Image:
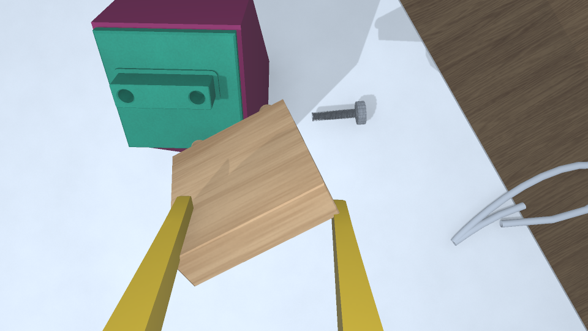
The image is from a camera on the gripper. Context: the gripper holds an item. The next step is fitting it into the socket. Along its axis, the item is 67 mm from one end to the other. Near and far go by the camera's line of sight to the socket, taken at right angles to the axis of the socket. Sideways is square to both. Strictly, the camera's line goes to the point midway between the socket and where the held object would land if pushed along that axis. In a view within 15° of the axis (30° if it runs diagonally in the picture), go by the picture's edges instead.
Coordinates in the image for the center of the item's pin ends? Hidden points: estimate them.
(232, 128)

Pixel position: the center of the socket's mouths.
(161, 97)

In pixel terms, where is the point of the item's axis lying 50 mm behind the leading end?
(248, 202)

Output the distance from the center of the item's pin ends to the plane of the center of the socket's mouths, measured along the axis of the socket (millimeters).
17 mm

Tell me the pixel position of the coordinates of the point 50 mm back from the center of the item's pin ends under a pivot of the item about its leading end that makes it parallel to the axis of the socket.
(211, 217)

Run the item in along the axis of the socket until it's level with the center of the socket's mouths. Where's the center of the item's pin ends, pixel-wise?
(238, 106)

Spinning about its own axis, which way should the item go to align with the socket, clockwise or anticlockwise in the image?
It should go clockwise.

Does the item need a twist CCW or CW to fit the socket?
It needs a 24° twist CW.

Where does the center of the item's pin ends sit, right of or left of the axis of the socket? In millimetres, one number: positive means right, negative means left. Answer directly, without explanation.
33

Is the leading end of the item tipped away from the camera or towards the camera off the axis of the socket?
Away

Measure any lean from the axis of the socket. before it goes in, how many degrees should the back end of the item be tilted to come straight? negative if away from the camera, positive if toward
-12°

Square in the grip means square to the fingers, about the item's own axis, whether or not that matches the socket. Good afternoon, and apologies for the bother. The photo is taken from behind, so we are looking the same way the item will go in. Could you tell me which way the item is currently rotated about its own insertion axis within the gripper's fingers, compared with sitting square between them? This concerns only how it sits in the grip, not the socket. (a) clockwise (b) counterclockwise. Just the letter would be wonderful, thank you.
b

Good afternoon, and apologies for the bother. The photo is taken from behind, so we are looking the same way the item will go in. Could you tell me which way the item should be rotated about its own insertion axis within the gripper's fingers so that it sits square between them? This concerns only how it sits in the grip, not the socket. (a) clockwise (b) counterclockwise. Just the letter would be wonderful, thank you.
a

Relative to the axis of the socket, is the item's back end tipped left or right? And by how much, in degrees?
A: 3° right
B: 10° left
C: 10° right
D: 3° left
C
